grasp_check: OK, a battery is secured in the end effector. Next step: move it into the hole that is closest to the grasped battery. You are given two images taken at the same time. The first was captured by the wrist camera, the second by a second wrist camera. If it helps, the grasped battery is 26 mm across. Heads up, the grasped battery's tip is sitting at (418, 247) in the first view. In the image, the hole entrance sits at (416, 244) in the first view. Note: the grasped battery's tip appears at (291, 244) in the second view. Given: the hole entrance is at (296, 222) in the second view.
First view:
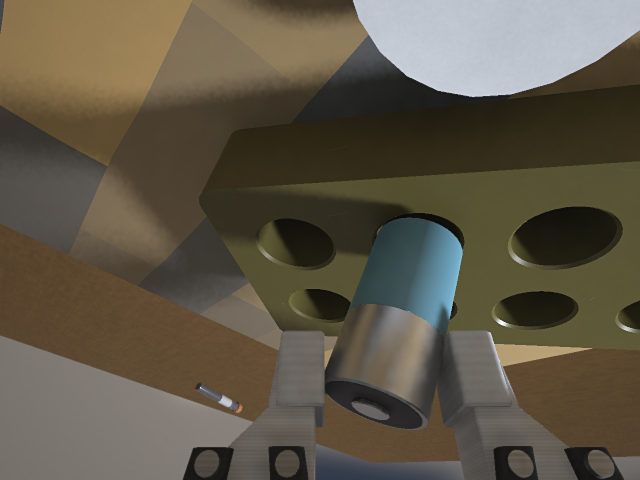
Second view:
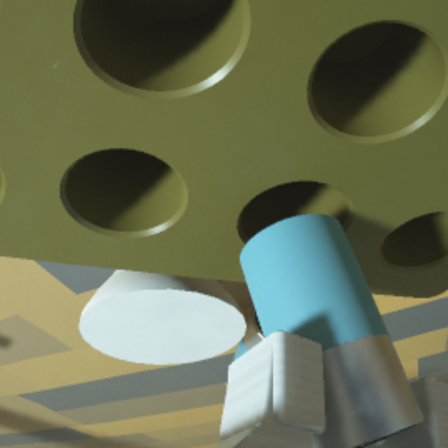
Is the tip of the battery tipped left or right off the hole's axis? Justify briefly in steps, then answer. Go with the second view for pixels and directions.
Tip at (291, 244)
30 mm back along its center line: (334, 359)
If it were straight, that would be at (311, 359)
The difference has a component of 23.3 px right
At about 4.67 px/mm, that's 23.3 / 4.67 = 5.0 mm
Its rear end leans asin(5.0 / 30) = 10° that way, so its tip points left
Answer: Left
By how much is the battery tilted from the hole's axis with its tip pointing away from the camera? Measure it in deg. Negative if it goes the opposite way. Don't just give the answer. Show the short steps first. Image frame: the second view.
If it were straight, the battery would be seen about 54° from end-on
It's seen about 63° from end-on
Its rear end leans 63 - 54 = 9° farther from the camera, so its tip points closer to the camera
Answer: -9
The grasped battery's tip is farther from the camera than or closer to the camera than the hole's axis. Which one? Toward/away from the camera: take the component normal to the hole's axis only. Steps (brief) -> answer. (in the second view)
The second view: tip at (291, 244), hole at (296, 222)
The first view: tip at (418, 247), hole at (416, 244)
Let g be the gap along the axis, d the offset away from the second view's camera, and s the offset to the right in the second view
s ≈ -2.2 mm
In the second view it looks 5.1 mm out along the axis: 0.79 g + 0.62 d + 0.01 s = 5.1
In the first view it looks 0.9 mm out along the axis: 0.77 g - 0.54 d + 0.33 s = 0.9
Solving: g = 4.2 mm, d = 2.9 mm
Answer: Farther
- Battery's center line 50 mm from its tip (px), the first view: (371, 406)
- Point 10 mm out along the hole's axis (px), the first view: (416, 269)
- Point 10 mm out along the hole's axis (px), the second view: (302, 256)
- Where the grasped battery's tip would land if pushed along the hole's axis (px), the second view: (288, 231)
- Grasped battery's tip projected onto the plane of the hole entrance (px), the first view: (418, 236)
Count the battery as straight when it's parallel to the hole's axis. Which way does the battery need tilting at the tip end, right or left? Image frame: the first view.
Left
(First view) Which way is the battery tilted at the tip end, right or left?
Right
